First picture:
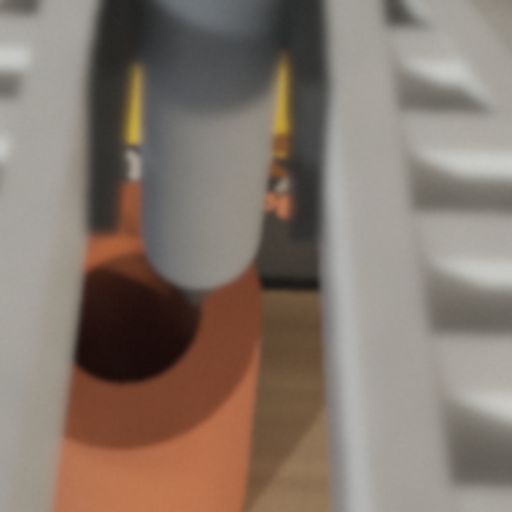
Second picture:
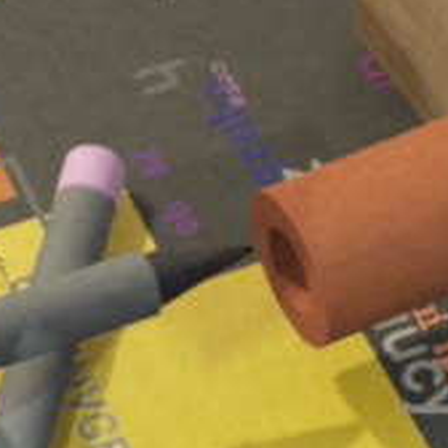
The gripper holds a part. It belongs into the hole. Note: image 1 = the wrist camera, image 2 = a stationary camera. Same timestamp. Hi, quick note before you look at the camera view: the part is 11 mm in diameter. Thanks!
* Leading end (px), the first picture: (196,300)
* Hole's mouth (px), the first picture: (127,308)
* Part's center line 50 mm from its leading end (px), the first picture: (209,71)
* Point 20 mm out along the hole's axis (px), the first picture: (124,216)
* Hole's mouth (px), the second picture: (289,270)
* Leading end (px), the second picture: (251,248)
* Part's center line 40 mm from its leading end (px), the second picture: (26,323)
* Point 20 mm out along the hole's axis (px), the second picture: (179,315)
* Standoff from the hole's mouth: 3 mm
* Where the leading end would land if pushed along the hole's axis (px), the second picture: (269,241)
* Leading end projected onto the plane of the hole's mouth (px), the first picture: (196,314)
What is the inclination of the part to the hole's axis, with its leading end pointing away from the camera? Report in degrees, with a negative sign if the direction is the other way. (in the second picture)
+3
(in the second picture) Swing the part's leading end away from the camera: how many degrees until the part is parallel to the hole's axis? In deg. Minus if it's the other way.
-3
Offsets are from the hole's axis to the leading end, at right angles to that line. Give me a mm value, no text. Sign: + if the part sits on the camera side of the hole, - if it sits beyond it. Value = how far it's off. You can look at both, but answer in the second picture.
-4
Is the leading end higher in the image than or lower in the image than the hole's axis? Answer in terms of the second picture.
Higher
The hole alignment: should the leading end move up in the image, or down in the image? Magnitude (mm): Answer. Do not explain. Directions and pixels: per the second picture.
Down, 6 mm
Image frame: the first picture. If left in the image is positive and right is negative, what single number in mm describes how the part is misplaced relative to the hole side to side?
-7 mm
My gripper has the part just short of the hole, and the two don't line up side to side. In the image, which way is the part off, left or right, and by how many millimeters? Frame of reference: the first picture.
Right, 7 mm
